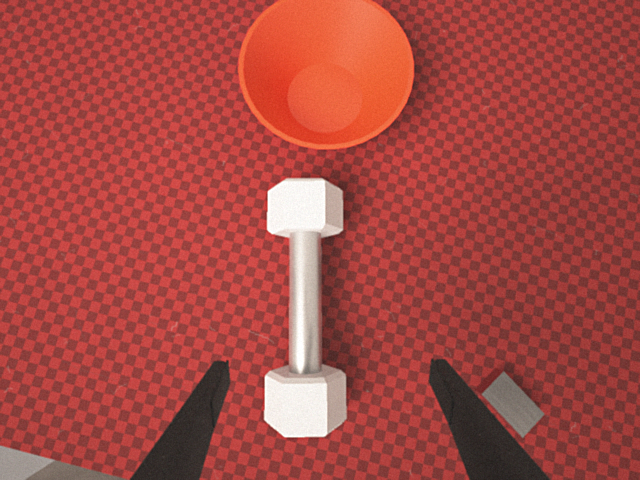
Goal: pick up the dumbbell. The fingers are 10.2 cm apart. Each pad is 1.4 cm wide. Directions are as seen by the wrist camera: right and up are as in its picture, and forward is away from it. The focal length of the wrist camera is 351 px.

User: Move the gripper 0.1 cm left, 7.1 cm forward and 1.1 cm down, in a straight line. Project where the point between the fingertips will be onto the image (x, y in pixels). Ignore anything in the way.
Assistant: (326, 348)

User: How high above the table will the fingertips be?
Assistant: 3.0 cm

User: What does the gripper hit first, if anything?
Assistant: Nothing

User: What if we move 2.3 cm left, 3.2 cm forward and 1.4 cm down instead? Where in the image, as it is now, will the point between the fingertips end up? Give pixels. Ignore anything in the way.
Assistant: (290, 374)

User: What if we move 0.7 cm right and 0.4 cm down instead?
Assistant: (343, 377)

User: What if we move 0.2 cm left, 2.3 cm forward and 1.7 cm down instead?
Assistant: (325, 385)

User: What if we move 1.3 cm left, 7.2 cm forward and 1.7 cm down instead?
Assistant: (309, 356)

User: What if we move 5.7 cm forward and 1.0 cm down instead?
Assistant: (327, 353)

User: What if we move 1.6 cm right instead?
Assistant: (361, 370)

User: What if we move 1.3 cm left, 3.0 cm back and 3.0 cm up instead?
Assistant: (302, 326)

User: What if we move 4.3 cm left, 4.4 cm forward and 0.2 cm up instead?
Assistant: (261, 342)
